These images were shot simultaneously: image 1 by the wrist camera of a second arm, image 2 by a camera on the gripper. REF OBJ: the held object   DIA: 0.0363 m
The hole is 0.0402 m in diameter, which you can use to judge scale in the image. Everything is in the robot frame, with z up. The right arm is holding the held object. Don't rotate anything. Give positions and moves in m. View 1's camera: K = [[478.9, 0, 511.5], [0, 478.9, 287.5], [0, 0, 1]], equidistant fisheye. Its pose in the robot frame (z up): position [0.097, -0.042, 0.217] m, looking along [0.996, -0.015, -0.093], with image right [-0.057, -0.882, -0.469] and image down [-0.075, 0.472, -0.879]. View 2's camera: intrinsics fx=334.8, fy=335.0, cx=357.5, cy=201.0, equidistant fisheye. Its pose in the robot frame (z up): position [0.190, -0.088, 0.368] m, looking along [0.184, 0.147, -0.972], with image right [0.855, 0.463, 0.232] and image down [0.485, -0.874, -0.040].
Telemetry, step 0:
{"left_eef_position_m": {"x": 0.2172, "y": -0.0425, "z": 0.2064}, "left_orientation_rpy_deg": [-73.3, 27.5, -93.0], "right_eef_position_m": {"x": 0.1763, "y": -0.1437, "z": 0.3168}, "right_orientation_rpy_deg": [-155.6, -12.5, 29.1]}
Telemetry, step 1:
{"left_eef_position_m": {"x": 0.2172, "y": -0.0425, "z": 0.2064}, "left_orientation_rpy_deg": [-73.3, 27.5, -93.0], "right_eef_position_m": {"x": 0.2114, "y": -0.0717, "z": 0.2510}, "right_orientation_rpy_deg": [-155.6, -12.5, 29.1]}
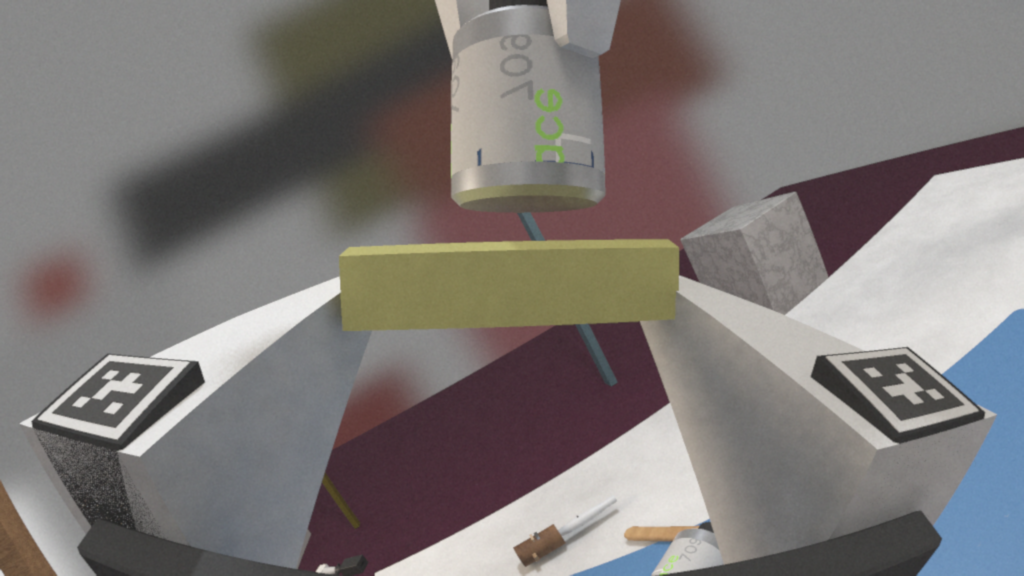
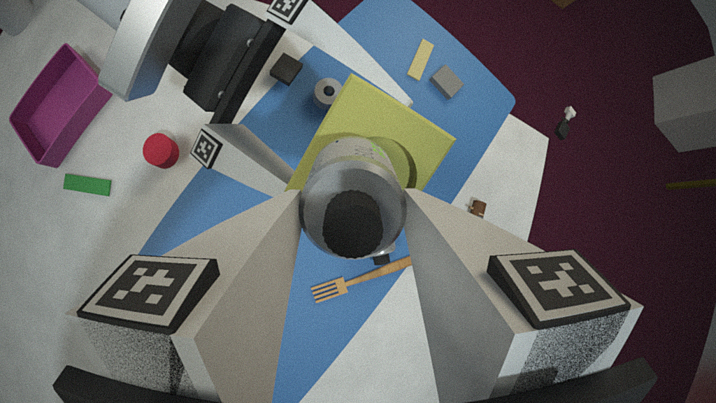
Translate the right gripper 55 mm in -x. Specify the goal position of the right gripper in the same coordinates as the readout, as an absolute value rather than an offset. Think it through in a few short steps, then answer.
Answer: Now at {"x": 0.2114, "y": -0.0717, "z": 0.2510}
Move by {"x": -0.0550, "y": 0.0000, "z": 0.0000}
x: 0.2114 - 0.0550 = 0.1564
y: -0.0717 + 0.0000 = -0.0717
z: 0.2510 + 0.0000 = 0.2510
=> {"x": 0.1564, "y": -0.0717, "z": 0.2510}

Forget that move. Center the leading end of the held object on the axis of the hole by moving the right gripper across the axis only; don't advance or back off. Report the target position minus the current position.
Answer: {"x": 0.0116, "y": 0.0020, "z": 0.0010}

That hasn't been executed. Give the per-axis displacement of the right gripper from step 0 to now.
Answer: {"x": 0.0351, "y": 0.0720, "z": -0.0658}
